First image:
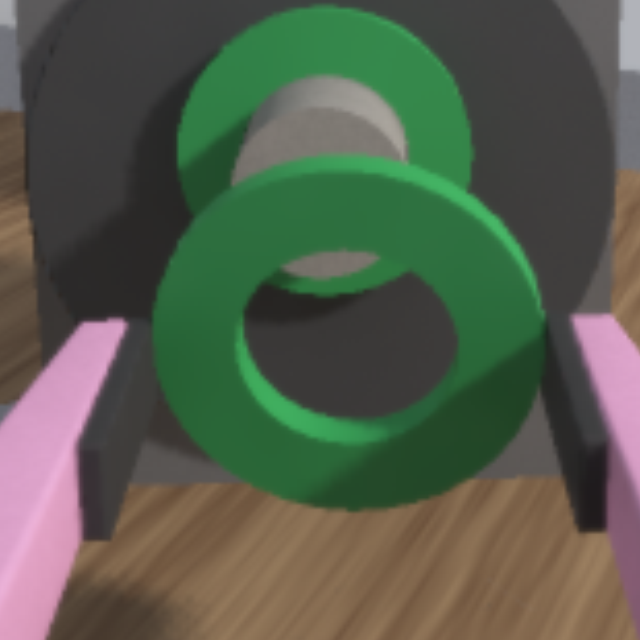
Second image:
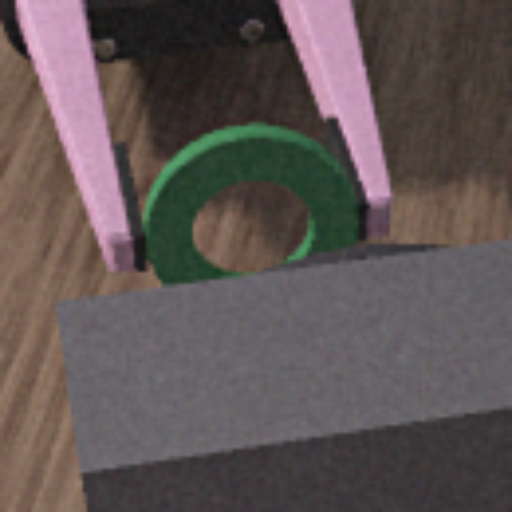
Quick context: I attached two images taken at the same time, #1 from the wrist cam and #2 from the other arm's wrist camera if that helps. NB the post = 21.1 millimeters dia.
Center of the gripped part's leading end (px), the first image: (350, 328)
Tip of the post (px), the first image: (320, 194)
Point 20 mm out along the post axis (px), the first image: (314, 252)
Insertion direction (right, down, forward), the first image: [-0.03, -0.25, 0.97]
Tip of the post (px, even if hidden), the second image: (310, 326)
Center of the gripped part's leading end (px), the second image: (253, 234)
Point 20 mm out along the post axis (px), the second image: (284, 244)
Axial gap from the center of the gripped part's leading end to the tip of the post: 29 mm
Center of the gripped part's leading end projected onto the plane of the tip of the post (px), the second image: (286, 351)
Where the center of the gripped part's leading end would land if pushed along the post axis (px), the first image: (354, 232)

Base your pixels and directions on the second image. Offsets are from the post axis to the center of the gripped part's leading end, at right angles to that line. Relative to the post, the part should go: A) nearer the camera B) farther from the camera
A

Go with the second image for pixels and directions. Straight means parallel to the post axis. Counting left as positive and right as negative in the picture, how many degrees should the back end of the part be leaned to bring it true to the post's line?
2°

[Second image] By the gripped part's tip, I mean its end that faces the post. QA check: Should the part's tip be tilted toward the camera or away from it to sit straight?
The tip should be tilted 9° away from the camera.

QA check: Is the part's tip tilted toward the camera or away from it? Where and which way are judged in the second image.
The tip is tilted 9° toward the camera.

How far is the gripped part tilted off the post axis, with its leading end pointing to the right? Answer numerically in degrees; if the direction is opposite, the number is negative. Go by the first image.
3

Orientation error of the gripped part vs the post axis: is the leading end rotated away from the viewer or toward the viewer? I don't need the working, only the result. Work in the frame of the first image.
Toward

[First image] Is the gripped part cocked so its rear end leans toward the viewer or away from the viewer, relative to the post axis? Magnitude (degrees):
Away, 8 degrees
